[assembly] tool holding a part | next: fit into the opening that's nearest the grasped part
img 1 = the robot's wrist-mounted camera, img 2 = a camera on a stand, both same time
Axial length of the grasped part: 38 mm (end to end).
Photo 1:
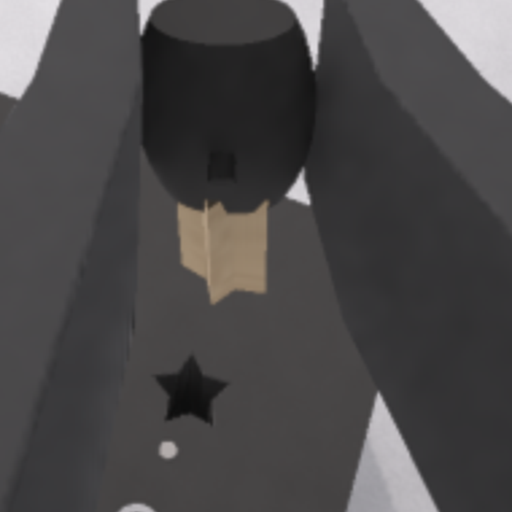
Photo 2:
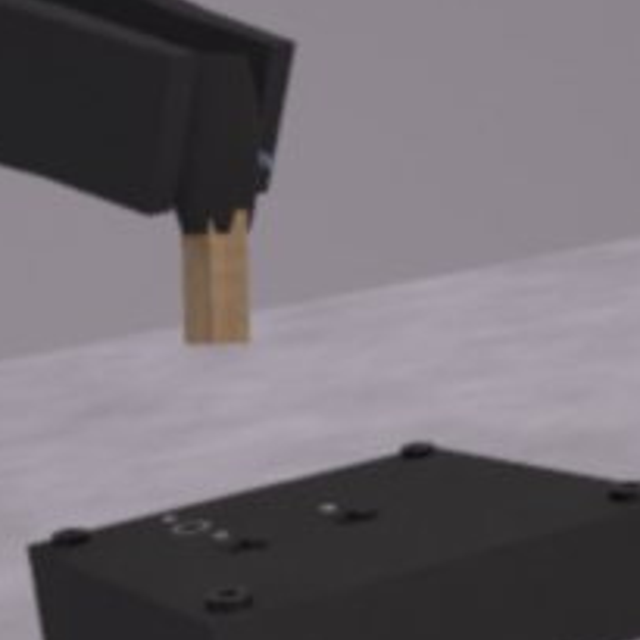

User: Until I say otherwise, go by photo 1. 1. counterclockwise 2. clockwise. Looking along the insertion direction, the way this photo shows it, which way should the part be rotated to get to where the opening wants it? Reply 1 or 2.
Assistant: 2

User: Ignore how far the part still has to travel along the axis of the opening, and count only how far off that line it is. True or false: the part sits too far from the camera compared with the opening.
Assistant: True

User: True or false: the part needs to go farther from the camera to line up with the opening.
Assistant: False

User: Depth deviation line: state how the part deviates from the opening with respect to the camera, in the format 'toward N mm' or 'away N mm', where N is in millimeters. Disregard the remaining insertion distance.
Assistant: away 2 mm

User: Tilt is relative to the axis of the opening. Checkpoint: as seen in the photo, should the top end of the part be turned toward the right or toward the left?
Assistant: right

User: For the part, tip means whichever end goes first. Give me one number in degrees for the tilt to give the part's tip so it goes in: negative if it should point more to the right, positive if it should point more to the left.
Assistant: +7°

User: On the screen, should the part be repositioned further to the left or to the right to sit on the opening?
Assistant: It should be repositioned further to the left.

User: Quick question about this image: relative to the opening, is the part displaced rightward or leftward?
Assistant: It's displaced rightward.

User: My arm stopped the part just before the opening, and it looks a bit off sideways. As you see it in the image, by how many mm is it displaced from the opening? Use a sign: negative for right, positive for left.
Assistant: -1 mm
